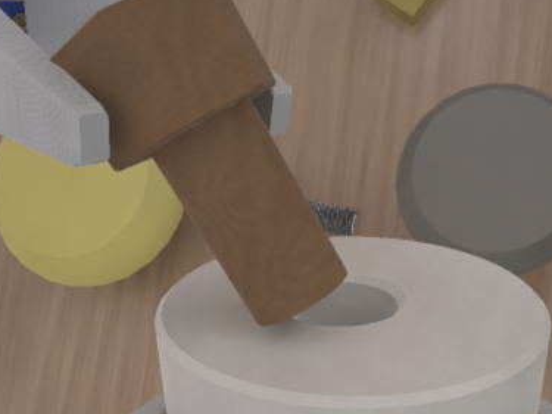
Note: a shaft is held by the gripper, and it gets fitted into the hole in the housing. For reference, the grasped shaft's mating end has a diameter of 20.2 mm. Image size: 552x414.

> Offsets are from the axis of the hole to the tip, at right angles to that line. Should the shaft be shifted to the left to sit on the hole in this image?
No
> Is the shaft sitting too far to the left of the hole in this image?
Yes
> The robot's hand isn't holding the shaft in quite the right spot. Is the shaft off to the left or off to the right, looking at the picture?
It's off to the left.
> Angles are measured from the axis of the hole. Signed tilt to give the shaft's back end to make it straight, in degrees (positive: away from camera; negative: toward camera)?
-7°
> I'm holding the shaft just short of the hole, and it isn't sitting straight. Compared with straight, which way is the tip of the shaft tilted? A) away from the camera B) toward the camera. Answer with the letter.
B
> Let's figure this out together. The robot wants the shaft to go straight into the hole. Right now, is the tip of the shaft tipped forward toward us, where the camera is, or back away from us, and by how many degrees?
Forward toward us, 7 degrees.
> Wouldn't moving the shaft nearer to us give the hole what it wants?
No
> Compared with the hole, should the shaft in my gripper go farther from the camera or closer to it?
It should go farther from the camera.
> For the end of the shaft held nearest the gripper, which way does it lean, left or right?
left
